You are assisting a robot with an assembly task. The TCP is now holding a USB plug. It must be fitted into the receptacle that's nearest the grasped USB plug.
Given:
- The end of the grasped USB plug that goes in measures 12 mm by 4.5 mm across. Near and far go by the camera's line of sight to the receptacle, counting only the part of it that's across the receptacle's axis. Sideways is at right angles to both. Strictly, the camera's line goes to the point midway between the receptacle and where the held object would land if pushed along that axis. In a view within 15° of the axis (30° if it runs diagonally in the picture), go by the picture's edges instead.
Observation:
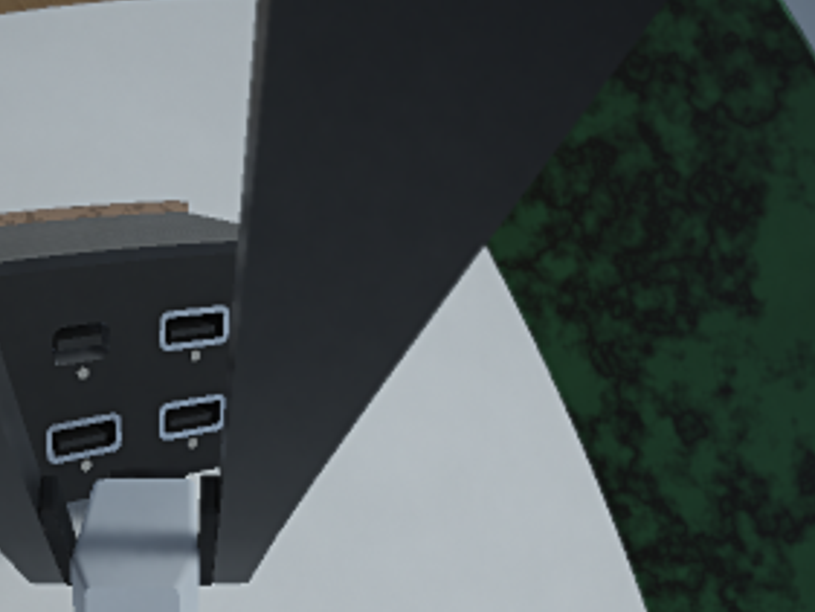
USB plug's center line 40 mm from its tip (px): (135, 589)
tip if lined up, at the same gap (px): (147, 485)
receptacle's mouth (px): (84, 438)
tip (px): (147, 481)
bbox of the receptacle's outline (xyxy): [51, 418, 115, 458]
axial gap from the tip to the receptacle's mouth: 24.0 mm
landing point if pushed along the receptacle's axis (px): (84, 434)
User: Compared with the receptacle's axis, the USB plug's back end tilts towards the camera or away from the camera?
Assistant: towards
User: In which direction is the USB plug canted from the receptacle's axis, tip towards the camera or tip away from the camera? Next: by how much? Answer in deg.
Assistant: away, 28°
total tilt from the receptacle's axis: 32°
